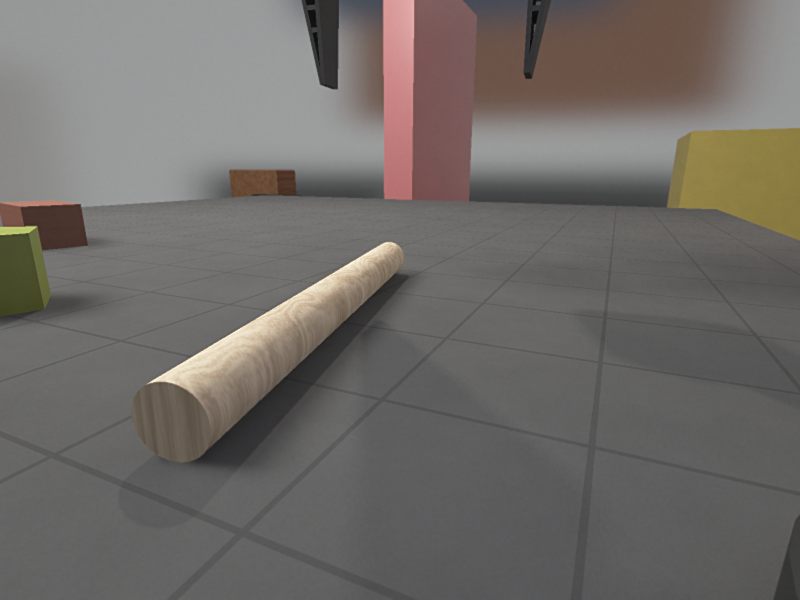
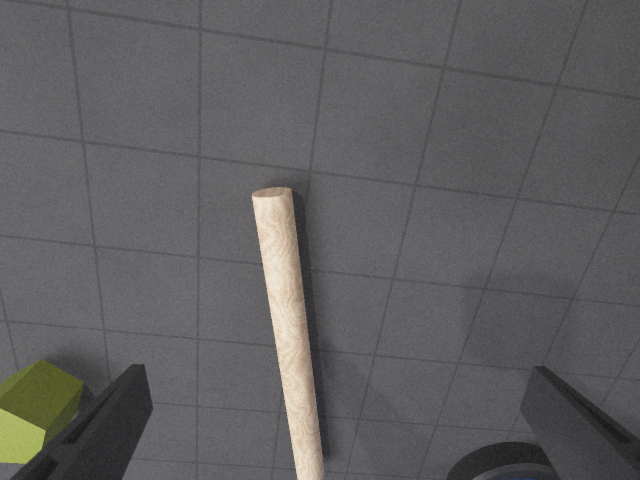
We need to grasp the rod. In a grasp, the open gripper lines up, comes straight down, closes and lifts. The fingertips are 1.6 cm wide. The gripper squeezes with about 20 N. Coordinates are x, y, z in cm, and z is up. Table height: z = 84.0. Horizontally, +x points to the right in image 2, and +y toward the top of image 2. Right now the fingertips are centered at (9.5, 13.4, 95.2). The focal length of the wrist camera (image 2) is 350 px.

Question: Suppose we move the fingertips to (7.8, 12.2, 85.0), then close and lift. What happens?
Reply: It's held firmly, and lifts cleanly.

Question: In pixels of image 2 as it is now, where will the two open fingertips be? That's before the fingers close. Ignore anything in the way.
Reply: (199, 264) and (388, 267)

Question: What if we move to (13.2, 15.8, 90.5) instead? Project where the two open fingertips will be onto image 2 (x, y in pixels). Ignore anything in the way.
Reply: (290, 238) and (566, 243)

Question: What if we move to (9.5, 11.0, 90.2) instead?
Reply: (208, 341) and (450, 343)

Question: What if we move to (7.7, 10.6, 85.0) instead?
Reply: (201, 289) and (385, 291)

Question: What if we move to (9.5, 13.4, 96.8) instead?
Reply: (119, 440) and (564, 439)

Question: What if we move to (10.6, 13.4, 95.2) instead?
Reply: (189, 386) and (564, 387)

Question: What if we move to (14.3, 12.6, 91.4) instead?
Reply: (319, 325) and (586, 327)
